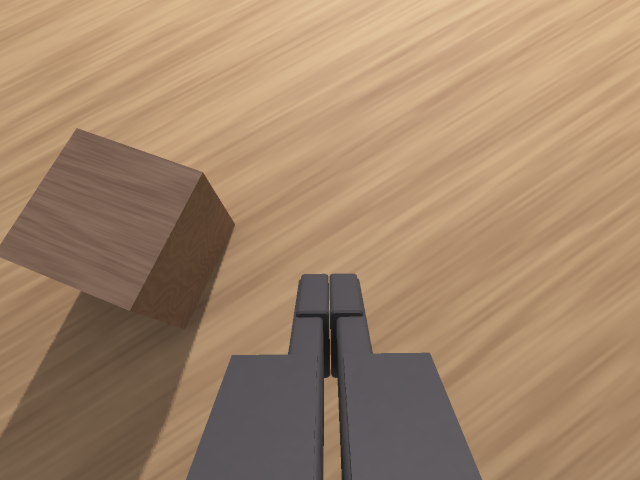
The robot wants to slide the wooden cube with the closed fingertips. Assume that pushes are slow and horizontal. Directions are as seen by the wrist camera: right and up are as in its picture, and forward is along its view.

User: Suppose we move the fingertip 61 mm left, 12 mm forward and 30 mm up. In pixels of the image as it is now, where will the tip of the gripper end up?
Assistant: (139, 204)

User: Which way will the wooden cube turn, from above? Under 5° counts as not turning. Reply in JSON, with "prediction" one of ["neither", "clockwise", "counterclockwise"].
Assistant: {"prediction": "counterclockwise"}

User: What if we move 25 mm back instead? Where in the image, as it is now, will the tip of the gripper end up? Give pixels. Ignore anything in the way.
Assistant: (331, 318)
